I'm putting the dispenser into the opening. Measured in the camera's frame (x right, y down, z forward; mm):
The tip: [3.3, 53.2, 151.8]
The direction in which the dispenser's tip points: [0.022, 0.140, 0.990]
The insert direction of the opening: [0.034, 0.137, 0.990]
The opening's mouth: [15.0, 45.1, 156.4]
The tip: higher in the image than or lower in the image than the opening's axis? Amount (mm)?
lower, 8.7 mm
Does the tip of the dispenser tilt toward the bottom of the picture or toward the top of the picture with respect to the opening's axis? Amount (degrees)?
0°
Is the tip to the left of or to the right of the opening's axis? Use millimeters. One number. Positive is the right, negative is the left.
-11.6
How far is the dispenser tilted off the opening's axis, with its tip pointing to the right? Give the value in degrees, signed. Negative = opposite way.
-1
